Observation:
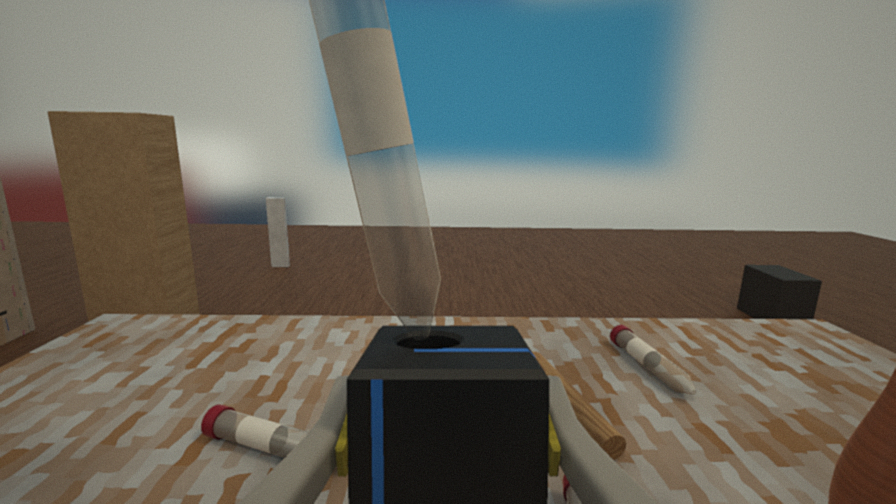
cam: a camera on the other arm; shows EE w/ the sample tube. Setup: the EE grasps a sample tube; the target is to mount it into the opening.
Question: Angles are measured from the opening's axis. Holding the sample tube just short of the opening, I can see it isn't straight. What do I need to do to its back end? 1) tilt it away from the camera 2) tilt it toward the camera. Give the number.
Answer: 1
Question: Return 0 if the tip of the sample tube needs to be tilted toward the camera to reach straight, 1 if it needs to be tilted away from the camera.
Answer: 0
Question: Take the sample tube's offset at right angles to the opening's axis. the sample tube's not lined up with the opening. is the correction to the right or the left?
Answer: to the right
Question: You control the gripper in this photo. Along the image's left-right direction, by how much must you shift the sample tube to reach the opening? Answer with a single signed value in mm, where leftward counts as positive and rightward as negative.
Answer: -2 mm
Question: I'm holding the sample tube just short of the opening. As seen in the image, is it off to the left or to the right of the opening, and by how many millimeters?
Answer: To the left, 2 mm
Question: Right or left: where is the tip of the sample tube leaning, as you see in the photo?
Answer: right
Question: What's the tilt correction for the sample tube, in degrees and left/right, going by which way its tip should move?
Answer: 11° left
